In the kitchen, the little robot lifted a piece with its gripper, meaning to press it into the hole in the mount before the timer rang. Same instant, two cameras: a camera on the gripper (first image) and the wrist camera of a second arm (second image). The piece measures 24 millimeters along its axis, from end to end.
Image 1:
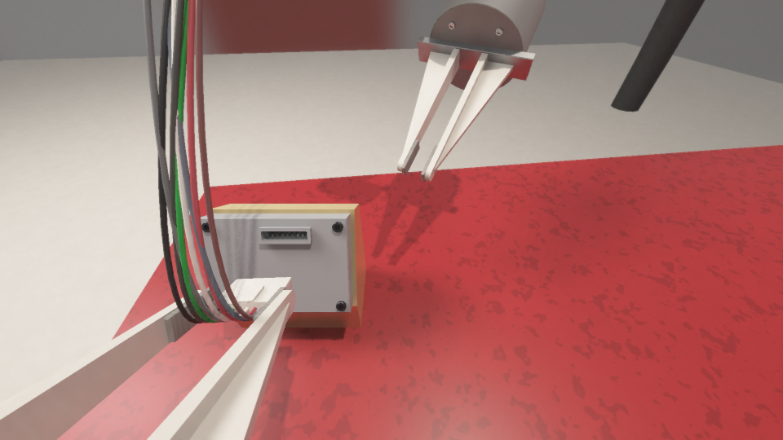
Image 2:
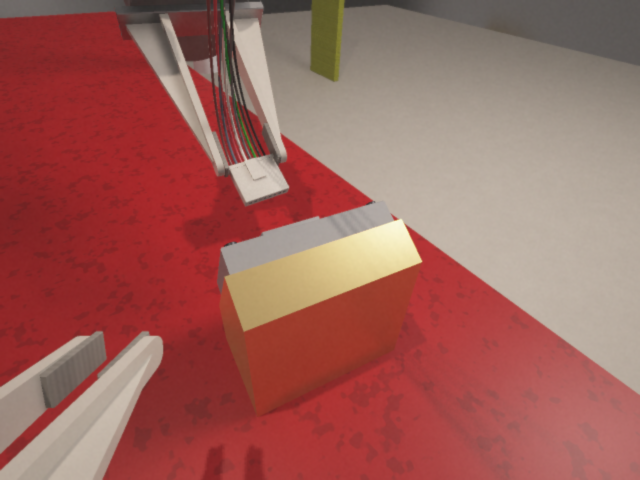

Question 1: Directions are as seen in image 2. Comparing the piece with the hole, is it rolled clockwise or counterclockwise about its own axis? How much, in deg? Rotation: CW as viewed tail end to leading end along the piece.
0°

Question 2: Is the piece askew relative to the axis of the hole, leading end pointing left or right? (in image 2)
Right

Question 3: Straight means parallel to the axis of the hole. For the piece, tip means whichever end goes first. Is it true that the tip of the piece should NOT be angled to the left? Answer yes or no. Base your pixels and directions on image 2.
no

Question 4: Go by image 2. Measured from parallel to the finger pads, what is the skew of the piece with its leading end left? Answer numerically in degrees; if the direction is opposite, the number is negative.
-5

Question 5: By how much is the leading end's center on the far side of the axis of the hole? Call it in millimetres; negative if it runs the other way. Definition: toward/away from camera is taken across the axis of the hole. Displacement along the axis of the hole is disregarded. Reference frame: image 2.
17

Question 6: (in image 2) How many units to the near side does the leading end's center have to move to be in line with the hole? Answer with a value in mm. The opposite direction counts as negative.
17
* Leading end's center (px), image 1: (265, 282)
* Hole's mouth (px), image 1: (284, 236)
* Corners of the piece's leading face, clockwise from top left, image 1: (236, 278), (291, 276), (292, 286), (238, 288)
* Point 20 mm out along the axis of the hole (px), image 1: (268, 246)
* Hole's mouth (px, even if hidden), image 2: (289, 227)
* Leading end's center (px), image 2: (267, 197)
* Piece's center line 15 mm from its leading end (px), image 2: (256, 175)
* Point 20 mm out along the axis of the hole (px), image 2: (275, 193)
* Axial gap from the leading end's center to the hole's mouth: 26 mm
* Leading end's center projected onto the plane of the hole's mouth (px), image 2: (284, 238)
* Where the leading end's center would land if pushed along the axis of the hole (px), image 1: (285, 263)

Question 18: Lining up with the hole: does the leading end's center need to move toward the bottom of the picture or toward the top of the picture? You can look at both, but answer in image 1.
Up

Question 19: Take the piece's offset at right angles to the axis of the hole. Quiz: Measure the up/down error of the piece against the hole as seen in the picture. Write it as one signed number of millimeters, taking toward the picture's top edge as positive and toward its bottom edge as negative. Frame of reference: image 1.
-17 mm
